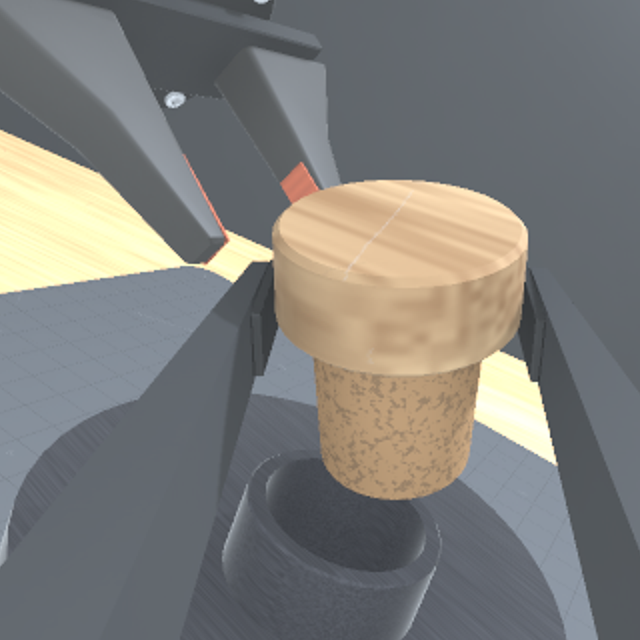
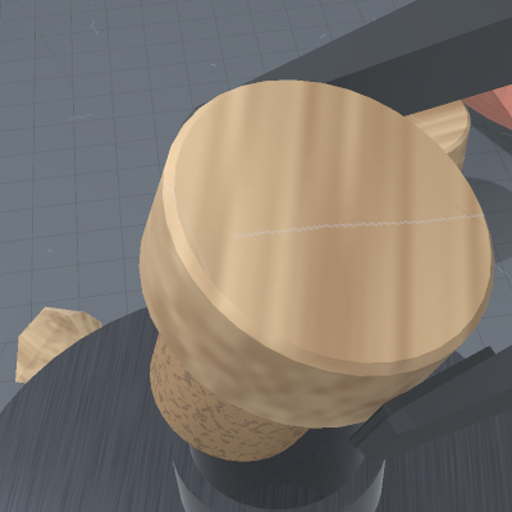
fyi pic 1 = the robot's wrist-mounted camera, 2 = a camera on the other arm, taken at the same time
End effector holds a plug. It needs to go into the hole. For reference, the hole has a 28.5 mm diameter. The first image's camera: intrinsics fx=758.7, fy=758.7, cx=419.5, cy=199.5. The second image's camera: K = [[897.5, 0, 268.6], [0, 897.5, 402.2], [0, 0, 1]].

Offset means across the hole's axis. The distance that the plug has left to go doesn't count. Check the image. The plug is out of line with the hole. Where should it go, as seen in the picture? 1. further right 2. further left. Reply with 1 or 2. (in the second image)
1
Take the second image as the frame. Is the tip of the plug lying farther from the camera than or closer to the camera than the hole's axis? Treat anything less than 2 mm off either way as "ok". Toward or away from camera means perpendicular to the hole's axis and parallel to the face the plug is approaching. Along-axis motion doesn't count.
ok
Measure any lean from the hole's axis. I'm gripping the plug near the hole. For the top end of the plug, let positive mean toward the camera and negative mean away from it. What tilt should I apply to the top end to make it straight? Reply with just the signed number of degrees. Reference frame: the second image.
-11.4
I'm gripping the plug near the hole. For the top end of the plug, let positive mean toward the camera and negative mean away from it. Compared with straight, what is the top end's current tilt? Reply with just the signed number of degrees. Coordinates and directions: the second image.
11.4
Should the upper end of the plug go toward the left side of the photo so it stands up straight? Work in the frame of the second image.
Yes
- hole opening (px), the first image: (347, 509)
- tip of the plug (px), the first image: (395, 445)
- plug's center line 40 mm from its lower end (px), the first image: (400, 233)
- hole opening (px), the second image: (278, 430)
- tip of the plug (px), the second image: (234, 381)
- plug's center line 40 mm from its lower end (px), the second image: (333, 223)
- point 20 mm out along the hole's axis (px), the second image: (274, 350)
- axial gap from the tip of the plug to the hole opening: 12 mm
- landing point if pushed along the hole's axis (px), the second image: (239, 425)
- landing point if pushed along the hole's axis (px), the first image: (372, 502)
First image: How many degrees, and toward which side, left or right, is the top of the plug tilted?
16.7 degrees, left
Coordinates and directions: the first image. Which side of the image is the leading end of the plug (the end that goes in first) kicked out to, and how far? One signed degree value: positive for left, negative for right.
-16.7°
